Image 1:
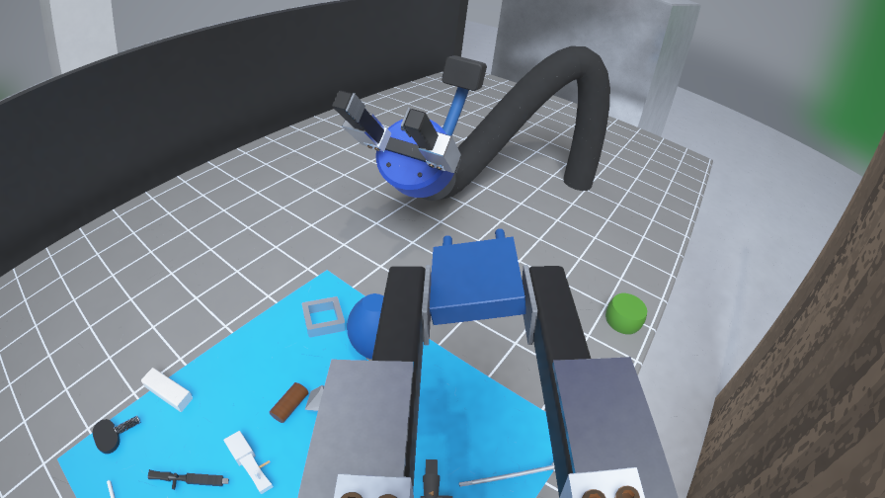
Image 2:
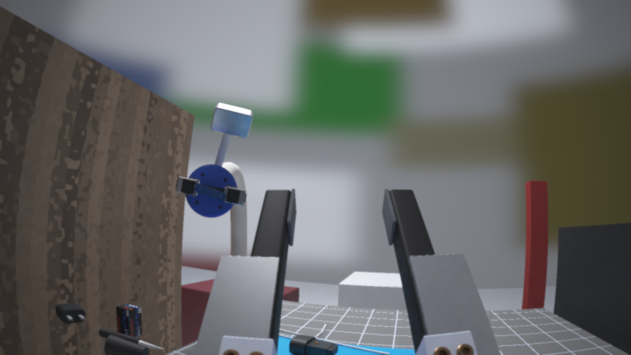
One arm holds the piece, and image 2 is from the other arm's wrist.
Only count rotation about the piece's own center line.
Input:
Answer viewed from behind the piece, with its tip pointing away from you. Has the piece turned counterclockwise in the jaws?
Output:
yes

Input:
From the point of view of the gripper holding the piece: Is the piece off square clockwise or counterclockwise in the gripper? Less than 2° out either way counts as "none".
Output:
counterclockwise

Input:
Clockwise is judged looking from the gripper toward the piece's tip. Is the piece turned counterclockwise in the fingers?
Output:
yes

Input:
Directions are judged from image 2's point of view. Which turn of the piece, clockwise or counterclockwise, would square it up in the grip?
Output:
counterclockwise
